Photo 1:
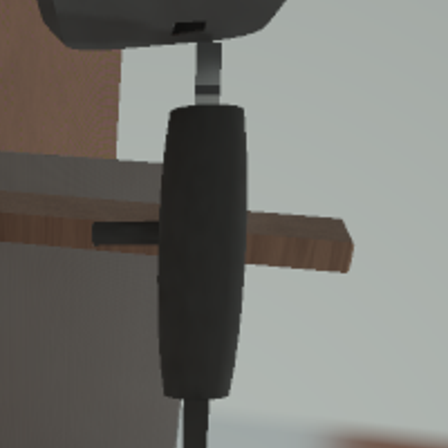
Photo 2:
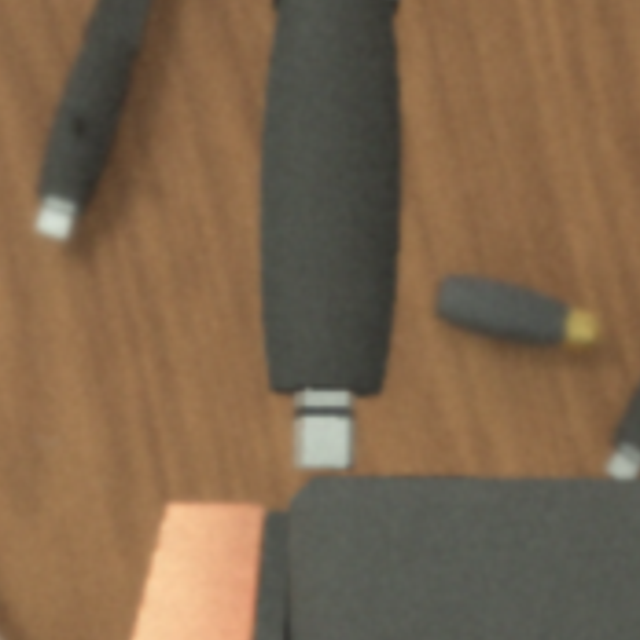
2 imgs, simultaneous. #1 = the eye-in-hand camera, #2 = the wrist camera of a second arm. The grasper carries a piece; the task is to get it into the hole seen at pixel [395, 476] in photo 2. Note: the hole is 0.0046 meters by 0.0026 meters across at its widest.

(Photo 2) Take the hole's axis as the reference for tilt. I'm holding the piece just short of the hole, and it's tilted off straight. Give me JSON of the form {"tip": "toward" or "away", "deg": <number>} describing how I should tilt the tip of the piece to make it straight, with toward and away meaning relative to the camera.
{"tip": "away", "deg": 3}

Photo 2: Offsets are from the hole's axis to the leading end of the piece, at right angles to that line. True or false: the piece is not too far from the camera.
True

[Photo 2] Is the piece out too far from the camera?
No

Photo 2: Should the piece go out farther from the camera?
Yes

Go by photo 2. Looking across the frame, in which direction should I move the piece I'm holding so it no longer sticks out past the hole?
To the right.

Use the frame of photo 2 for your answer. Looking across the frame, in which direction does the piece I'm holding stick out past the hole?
To the left.
